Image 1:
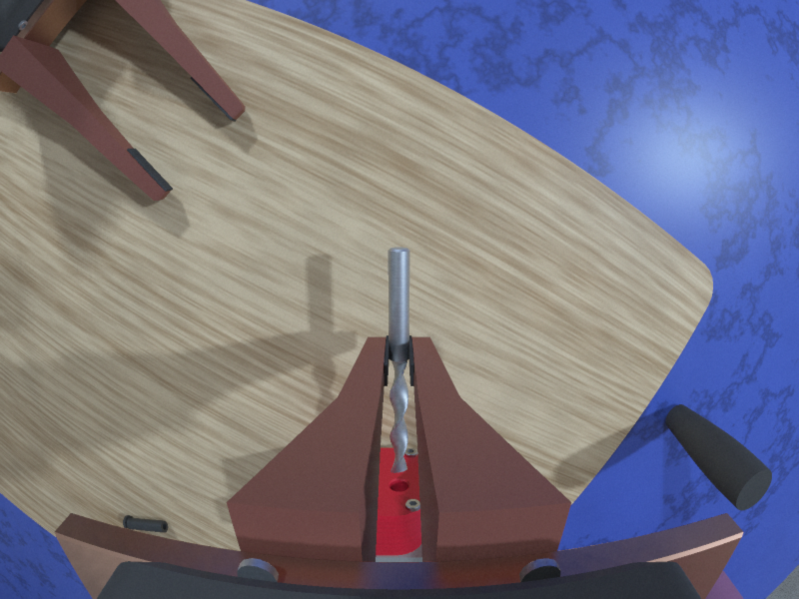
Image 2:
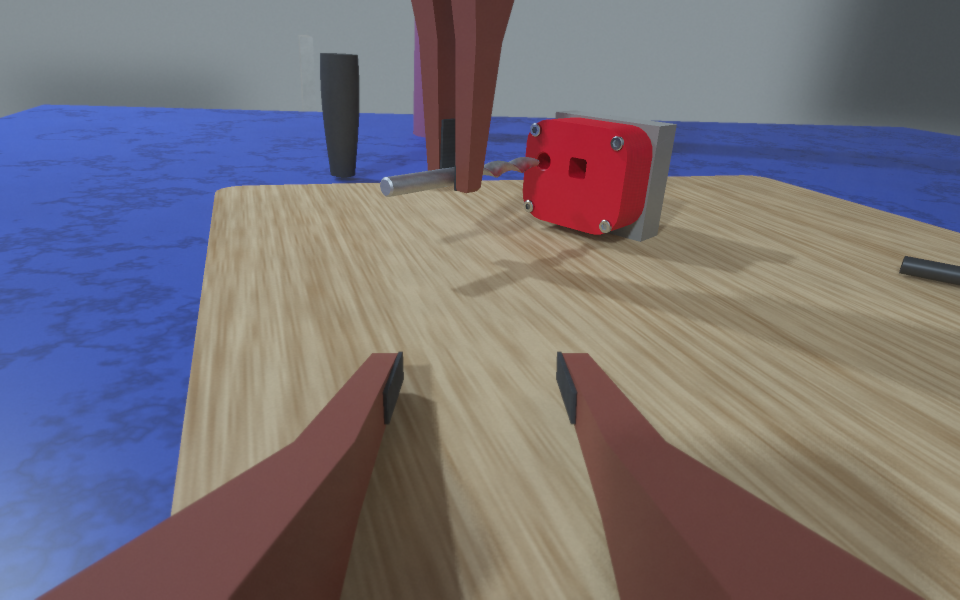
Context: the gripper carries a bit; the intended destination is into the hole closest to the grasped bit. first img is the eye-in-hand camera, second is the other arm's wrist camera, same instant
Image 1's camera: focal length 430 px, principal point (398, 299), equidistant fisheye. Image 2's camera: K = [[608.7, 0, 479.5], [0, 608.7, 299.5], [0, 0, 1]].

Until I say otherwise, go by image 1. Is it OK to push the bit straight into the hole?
Yes. It's lined up and straight, so slide it straight in.
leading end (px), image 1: (398, 470)
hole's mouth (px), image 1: (399, 484)
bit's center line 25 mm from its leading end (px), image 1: (398, 418)
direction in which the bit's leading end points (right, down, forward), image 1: [0.00, 0.97, 0.25]
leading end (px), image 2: (533, 163)
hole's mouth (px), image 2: (543, 161)
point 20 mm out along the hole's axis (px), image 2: (517, 165)
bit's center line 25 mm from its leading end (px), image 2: (499, 168)
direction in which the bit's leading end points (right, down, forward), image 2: [0.67, -0.26, 0.70]
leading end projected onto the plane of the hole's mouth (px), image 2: (543, 161)
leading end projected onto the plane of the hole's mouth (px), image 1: (398, 484)
